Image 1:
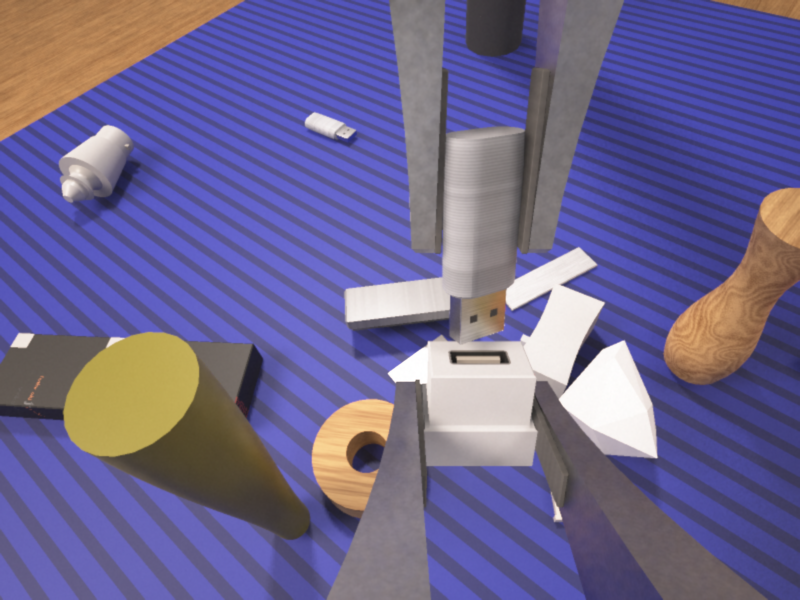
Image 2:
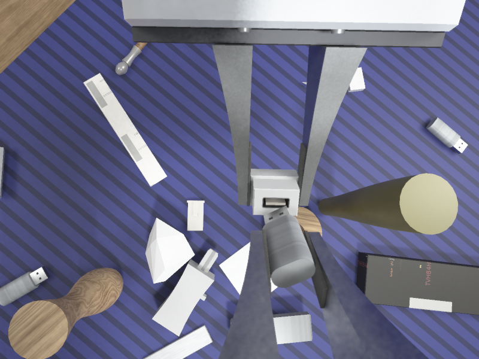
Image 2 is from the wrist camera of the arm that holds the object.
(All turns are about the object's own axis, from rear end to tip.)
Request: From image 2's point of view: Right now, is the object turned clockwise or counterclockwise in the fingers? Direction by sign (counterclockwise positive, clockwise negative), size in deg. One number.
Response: 28

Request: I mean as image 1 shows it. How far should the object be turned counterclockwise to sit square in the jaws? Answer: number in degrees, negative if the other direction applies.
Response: -28

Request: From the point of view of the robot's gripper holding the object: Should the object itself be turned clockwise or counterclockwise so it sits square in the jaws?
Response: clockwise

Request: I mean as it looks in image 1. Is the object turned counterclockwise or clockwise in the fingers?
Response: counterclockwise
